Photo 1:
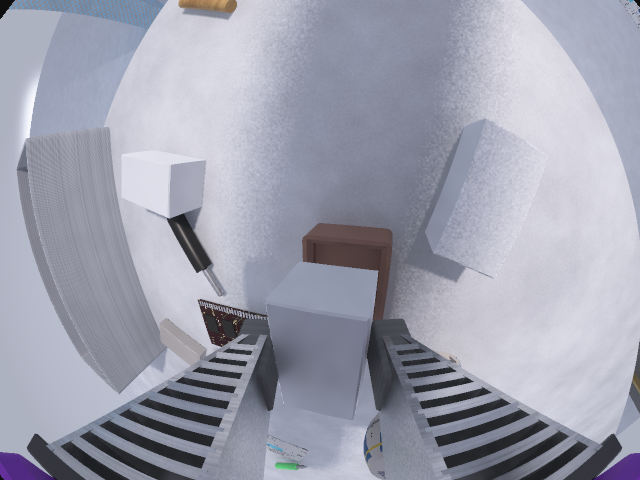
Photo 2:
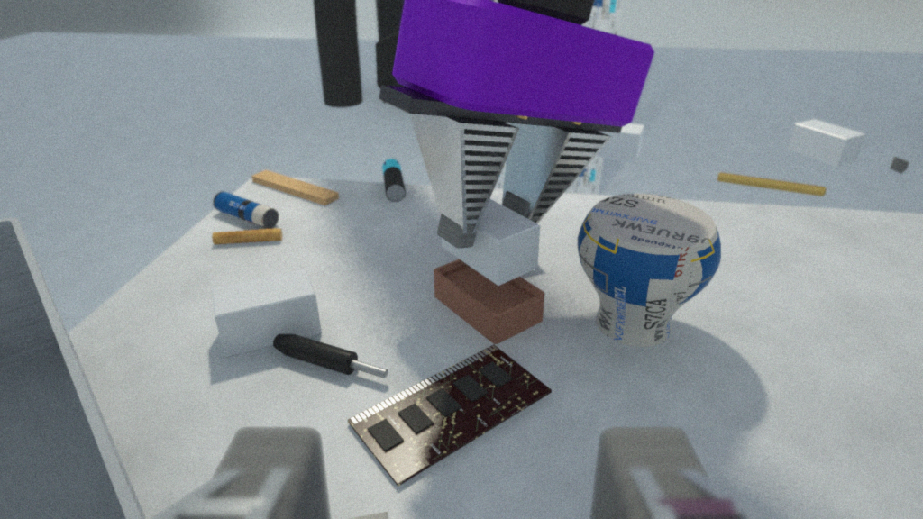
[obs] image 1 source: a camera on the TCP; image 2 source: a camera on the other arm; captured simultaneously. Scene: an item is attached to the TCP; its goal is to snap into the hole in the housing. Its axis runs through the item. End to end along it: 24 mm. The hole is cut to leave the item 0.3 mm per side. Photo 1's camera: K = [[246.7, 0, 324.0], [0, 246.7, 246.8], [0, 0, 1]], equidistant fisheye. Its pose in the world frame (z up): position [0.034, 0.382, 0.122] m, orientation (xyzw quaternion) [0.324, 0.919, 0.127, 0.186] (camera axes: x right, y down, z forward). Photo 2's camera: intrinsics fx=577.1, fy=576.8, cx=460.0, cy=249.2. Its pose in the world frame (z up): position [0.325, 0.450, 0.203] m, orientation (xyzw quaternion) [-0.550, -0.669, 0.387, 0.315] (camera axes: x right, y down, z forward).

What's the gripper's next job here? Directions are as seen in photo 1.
It's lined up and straight, so guide it straight in.

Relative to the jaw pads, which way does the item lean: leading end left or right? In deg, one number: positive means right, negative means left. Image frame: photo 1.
+16

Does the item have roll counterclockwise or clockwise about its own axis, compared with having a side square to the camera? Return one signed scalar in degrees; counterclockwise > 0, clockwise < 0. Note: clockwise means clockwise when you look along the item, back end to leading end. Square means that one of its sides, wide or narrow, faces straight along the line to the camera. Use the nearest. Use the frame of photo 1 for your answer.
+15
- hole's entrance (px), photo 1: (343, 301)
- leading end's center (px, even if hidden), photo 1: (336, 322)
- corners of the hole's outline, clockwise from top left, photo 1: (311, 244), (381, 251), (369, 347), (313, 338)
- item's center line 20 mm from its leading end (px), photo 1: (319, 364)
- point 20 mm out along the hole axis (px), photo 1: (331, 334)
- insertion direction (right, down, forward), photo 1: [0.26, -0.35, 0.90]
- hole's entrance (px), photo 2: (487, 281)
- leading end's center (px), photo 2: (488, 258)
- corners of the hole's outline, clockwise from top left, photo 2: (441, 270), (479, 255), (536, 292), (497, 311)
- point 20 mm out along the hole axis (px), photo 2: (488, 247)
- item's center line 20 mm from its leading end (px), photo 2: (488, 222)
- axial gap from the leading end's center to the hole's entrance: 13.7 mm
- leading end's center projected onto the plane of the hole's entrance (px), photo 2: (487, 281)
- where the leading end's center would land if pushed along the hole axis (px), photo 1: (343, 301)
